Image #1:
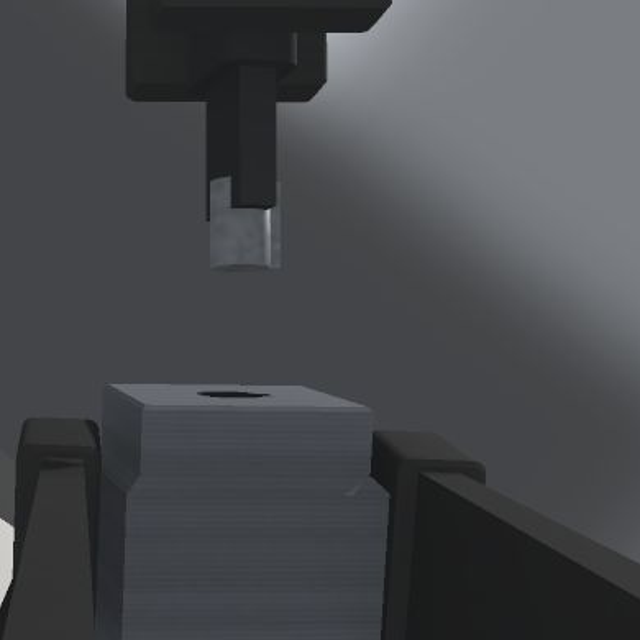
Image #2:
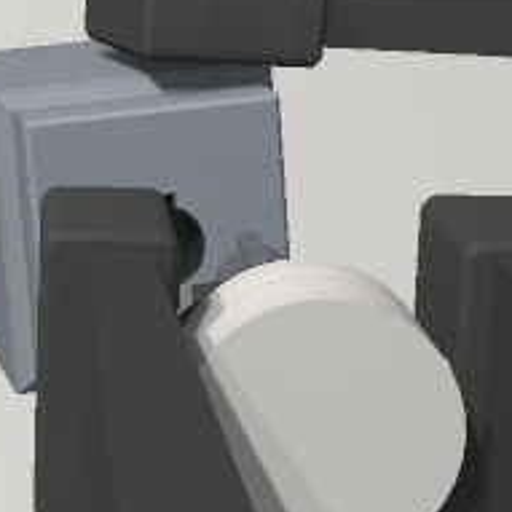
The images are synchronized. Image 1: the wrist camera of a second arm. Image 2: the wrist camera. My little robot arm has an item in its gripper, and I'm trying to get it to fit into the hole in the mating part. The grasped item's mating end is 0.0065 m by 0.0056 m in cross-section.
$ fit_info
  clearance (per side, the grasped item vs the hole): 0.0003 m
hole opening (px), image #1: [229, 394]
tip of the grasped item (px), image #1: [240, 268]
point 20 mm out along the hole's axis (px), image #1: [238, 187]
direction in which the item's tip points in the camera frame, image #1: [-0.01, 1.00, -0.05]
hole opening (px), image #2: [164, 247]
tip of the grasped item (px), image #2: [254, 282]
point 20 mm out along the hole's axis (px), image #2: [228, 304]
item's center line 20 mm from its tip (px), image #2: [285, 353]
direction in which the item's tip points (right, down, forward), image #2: [0.01, -0.20, 0.98]
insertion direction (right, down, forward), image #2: [-0.15, -0.19, 0.97]
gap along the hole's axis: 12.3 mm
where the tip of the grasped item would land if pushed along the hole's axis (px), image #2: [212, 248]
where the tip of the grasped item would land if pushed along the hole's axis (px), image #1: [234, 398]
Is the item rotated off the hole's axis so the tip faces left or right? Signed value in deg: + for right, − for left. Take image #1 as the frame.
2.4
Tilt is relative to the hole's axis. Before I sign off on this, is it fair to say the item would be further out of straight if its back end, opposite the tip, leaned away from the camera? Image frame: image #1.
Yes
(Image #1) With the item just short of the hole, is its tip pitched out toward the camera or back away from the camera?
Out toward the camera
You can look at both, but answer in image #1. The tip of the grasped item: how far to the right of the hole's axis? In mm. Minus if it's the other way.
0.5
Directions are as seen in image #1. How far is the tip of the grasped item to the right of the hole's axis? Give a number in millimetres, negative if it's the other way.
0.5
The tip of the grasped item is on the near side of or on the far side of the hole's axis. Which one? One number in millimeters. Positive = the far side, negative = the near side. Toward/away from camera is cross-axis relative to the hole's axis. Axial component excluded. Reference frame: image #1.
-3.7
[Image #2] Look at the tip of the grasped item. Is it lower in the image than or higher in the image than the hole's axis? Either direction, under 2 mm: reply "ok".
ok
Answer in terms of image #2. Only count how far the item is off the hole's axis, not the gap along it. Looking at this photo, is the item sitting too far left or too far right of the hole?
It's sitting too far right.
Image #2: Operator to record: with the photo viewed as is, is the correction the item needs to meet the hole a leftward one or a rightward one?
Leftward
